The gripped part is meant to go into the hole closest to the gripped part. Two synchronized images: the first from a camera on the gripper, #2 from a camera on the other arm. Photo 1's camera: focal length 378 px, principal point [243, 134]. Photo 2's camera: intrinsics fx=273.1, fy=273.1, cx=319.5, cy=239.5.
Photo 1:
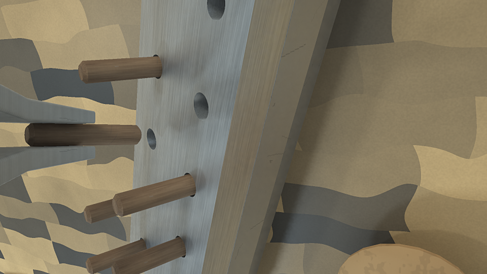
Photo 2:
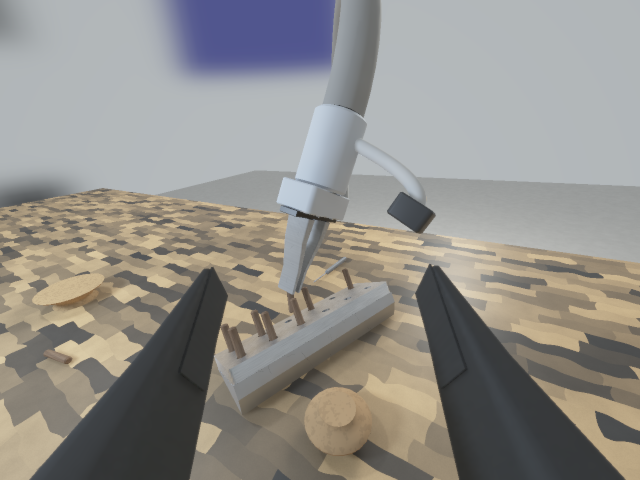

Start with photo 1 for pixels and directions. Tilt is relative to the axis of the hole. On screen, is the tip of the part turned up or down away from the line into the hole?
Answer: down

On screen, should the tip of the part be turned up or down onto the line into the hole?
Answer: up

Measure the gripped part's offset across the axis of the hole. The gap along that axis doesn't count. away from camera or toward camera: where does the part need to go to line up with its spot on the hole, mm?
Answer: away from camera, 7.5 mm

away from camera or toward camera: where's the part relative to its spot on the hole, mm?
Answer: toward camera, 7.5 mm

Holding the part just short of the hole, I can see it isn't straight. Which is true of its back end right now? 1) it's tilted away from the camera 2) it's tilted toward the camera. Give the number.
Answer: 2

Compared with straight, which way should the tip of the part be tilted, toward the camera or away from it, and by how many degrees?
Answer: Toward the camera, 9.7°

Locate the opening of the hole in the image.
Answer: [151, 139]

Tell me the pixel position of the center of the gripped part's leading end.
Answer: [138, 134]

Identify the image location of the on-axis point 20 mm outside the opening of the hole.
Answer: [104, 148]

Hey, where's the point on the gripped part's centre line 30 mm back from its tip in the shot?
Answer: [58, 134]

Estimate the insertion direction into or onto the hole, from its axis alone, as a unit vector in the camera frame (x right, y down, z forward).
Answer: [0.79, -0.18, 0.59]

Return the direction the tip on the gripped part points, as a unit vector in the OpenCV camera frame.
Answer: [0.70, 0.00, 0.71]

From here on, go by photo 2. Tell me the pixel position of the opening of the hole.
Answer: [288, 321]

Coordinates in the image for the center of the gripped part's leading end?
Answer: [292, 312]

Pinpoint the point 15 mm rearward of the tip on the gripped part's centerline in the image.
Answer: [290, 299]

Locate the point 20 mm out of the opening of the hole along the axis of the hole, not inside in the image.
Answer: [282, 304]

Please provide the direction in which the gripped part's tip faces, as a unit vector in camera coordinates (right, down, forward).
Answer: [0.12, 0.99, -0.08]

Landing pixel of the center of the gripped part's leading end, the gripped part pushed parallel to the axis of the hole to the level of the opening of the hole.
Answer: [294, 319]

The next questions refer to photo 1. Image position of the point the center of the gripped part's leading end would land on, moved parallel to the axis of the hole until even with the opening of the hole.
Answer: [157, 131]

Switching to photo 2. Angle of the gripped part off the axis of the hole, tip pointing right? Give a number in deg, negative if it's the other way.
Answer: -13.1

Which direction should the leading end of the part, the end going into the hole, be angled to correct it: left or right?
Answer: right
